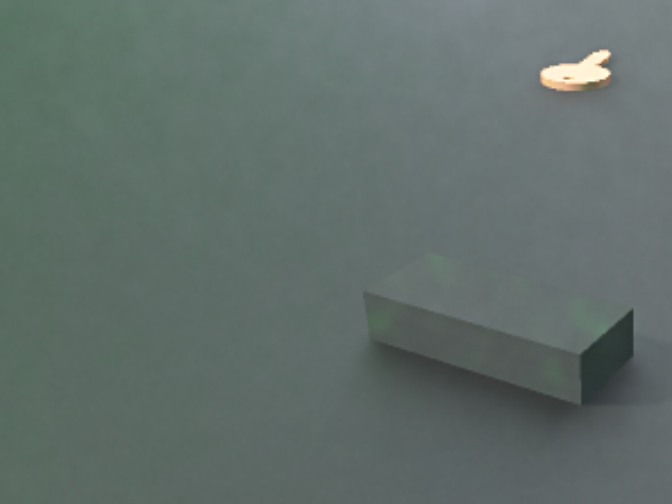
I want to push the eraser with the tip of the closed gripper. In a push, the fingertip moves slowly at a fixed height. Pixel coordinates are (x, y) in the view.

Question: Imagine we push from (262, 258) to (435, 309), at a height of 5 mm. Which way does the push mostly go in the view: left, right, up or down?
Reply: right

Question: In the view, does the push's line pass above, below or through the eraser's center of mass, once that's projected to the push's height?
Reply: Through it

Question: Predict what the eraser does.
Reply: It slides along with almost no turn.
